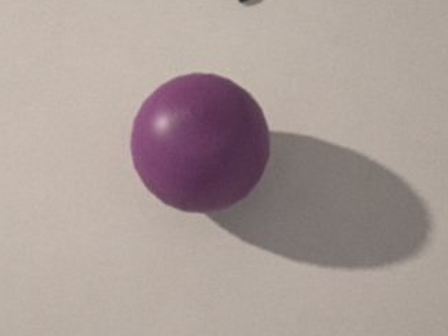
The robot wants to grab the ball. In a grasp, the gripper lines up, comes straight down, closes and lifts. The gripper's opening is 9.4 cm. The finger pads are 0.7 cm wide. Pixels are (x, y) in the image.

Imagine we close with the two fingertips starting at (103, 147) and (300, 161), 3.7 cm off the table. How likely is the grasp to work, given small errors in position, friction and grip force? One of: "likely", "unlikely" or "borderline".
likely
